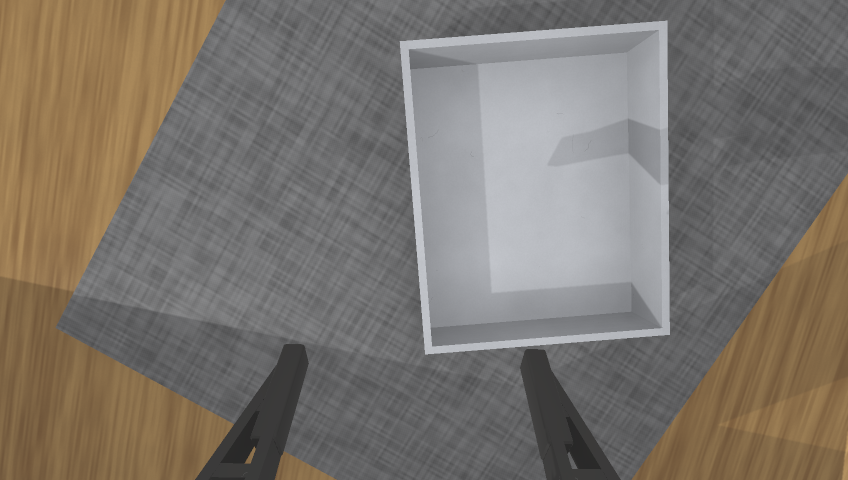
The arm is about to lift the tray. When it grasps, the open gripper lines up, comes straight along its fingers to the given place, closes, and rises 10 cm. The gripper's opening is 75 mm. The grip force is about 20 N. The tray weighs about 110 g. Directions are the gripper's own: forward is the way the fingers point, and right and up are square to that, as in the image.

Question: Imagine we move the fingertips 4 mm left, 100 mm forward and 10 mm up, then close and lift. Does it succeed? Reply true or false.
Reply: true

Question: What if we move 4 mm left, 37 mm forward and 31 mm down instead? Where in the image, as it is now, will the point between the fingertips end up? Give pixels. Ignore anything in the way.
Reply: [407, 332]

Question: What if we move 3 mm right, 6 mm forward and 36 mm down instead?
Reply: [420, 397]

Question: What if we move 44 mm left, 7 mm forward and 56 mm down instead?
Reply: [314, 419]

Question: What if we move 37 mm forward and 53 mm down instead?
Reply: [414, 360]
